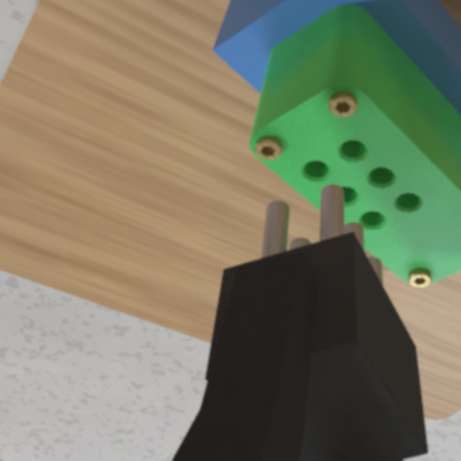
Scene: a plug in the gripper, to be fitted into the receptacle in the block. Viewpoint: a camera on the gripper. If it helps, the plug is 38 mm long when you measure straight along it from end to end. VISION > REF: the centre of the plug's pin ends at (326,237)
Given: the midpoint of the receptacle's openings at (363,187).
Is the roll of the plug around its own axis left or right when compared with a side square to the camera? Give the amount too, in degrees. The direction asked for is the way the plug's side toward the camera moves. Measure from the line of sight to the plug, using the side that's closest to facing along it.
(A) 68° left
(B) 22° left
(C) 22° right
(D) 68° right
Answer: B
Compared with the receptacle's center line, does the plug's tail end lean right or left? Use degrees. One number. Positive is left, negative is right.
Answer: -3
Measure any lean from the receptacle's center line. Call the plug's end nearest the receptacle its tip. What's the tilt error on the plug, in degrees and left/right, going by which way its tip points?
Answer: 3° left
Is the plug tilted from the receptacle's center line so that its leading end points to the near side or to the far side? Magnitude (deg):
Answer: 3° to the far side
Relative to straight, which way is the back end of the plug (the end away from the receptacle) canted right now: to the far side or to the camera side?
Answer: Camera side
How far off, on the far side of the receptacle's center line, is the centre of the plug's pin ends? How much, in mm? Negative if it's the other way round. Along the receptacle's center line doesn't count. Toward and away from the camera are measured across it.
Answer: -14.2
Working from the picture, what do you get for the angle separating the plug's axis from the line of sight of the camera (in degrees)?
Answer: 49
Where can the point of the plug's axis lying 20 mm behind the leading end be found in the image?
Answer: (325,321)
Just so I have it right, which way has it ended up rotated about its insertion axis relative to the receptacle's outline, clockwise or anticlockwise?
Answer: Clockwise
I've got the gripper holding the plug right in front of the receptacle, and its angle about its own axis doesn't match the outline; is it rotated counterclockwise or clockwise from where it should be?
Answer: It's rotated 18° clockwise from where it should be.
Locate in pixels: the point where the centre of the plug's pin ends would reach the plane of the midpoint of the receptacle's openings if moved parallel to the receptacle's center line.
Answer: (333,146)
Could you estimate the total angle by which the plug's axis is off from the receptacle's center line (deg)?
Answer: 4
